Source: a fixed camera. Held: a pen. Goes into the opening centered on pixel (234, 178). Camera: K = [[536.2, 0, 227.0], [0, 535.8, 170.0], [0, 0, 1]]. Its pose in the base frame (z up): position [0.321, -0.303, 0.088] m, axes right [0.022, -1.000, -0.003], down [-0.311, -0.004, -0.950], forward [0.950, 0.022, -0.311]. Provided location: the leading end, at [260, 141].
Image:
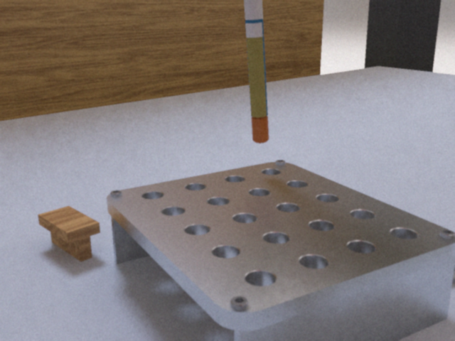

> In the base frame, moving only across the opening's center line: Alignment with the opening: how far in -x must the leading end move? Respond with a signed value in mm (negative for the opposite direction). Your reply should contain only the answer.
8.8
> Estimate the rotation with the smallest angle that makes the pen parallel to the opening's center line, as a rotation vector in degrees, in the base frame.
[4, 2, 0]
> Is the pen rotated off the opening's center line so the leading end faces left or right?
right
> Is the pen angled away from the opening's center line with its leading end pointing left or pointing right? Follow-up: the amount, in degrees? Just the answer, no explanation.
4.0° right
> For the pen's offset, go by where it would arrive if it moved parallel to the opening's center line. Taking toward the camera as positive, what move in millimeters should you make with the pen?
9.0 mm
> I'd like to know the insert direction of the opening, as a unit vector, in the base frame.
[0.00, 0.00, -1.00]
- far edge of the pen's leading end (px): [260, 139]
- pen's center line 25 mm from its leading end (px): [258, 92]
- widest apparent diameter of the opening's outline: 20 px
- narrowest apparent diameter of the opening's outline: 7 px
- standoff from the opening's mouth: 16.8 mm
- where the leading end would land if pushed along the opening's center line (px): [260, 173]
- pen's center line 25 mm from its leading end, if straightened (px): [261, 91]
